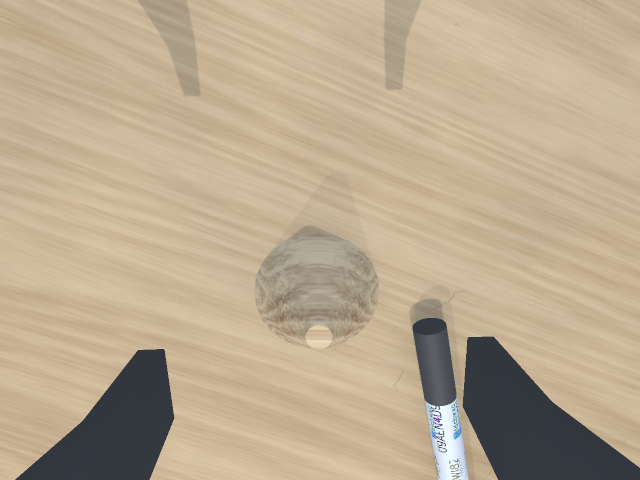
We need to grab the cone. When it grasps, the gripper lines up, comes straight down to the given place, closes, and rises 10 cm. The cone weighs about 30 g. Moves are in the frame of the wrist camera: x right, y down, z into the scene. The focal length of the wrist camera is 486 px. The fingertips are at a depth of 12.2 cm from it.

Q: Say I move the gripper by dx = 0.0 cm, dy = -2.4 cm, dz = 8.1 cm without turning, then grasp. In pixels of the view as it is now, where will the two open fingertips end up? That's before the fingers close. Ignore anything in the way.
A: (230, 268) and (407, 262)

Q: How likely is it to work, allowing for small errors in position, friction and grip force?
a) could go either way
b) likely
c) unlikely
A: c

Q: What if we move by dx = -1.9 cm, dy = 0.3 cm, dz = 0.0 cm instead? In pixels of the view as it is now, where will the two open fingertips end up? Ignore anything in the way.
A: (93, 397) and (389, 385)

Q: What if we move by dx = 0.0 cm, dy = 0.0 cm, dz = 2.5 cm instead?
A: (195, 359) and (440, 350)

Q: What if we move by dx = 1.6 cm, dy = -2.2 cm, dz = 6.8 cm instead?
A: (263, 275) and (453, 268)
